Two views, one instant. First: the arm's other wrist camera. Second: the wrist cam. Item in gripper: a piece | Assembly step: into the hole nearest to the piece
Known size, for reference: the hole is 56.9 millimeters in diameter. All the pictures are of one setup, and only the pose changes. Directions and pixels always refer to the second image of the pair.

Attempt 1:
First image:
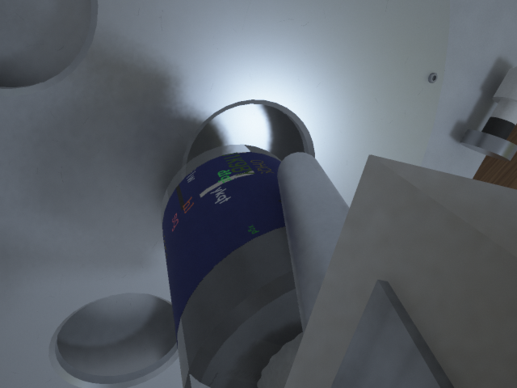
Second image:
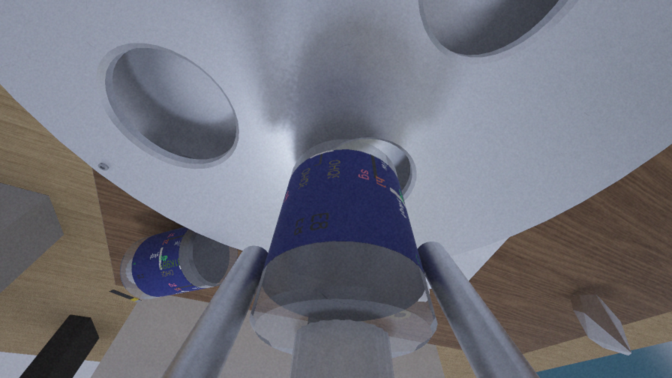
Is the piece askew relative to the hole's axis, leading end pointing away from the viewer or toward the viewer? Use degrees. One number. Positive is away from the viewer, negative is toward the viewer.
0
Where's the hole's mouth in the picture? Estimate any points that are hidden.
(364, 183)
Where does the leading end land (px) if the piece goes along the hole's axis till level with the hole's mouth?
(343, 169)
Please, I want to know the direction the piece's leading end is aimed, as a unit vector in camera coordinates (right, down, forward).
[0.03, -0.65, 0.76]

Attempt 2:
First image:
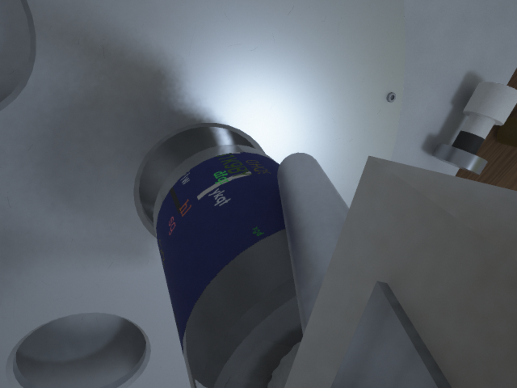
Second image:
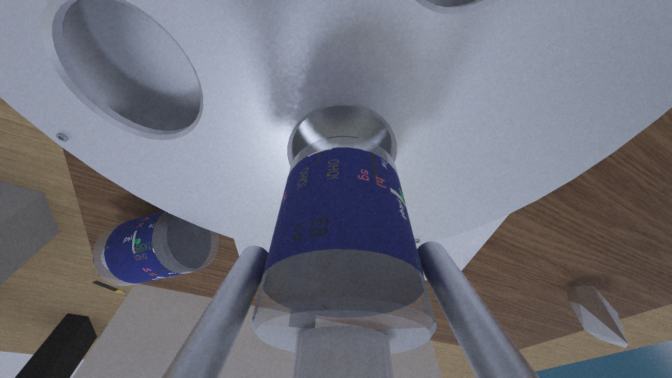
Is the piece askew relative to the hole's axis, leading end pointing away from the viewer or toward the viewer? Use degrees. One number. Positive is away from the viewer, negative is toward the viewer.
-4
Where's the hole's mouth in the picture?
(341, 157)
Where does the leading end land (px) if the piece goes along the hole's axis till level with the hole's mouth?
(342, 161)
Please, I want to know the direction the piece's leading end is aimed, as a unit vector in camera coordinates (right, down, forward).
[0.02, -0.70, 0.71]

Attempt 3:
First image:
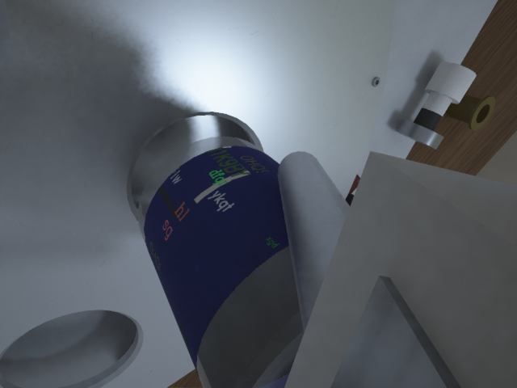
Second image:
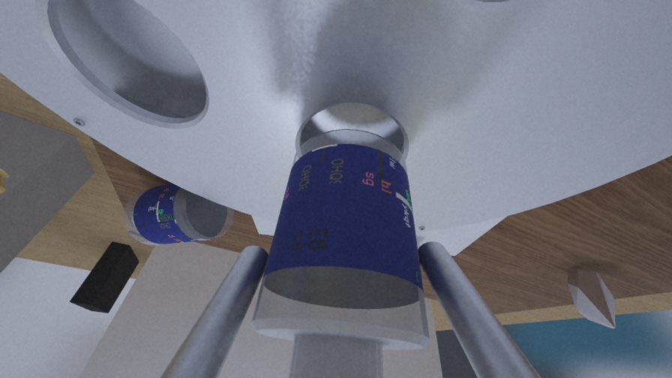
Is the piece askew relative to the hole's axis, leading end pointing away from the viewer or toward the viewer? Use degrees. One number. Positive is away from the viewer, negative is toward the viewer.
-1
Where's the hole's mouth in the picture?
(350, 152)
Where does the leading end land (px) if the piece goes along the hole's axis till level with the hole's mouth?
(350, 149)
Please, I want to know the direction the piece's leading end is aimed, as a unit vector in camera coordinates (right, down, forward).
[0.08, -0.80, 0.60]

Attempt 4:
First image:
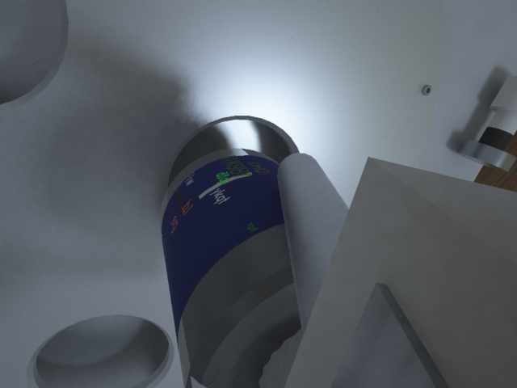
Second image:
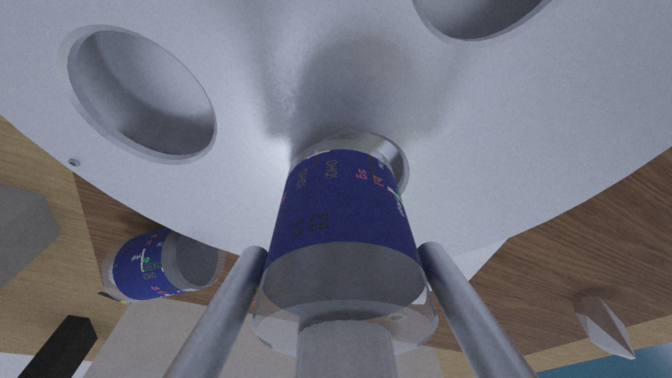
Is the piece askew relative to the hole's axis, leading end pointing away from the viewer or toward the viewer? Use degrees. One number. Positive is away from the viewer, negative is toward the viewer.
0
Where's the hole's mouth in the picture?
(354, 180)
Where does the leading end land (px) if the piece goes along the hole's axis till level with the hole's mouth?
(340, 175)
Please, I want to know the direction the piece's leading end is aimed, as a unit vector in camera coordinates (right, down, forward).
[0.00, -0.66, 0.76]

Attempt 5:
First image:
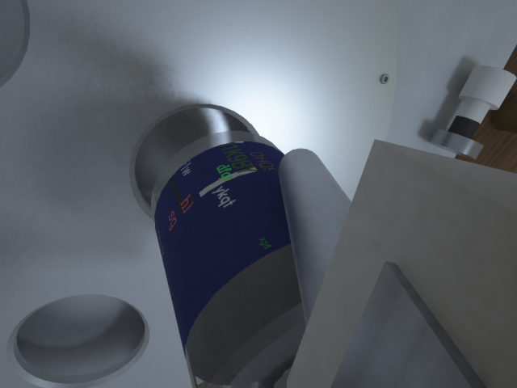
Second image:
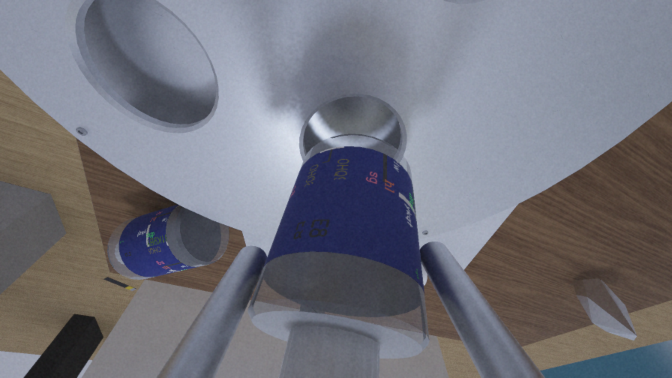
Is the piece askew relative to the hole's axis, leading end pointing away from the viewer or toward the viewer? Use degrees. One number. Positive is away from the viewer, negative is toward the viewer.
-5
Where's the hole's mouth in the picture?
(352, 148)
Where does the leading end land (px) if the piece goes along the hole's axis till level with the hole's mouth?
(352, 153)
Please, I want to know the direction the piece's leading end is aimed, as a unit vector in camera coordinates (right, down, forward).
[0.15, -0.72, 0.67]

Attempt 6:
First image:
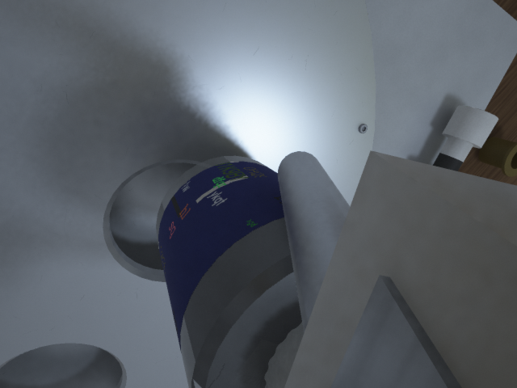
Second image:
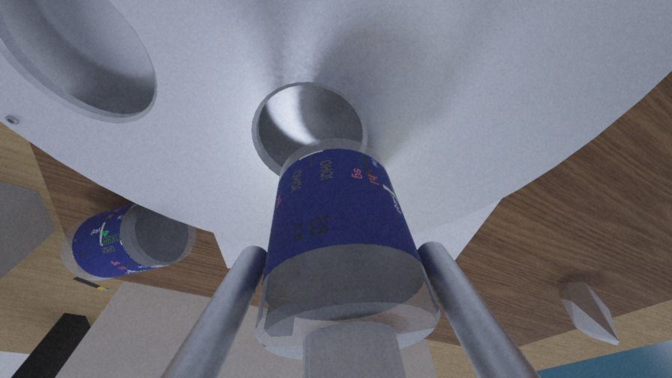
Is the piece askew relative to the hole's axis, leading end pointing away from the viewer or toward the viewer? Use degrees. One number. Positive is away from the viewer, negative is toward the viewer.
-1
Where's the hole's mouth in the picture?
(310, 142)
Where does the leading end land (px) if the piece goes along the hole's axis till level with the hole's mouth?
(333, 164)
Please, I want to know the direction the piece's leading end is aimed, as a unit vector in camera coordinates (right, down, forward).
[-0.08, -0.67, 0.74]
